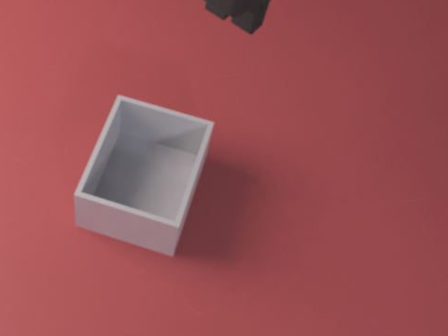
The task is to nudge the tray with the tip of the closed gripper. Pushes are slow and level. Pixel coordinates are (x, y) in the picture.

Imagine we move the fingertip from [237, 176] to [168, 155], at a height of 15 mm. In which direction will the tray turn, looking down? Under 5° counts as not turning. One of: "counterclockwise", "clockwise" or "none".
counterclockwise
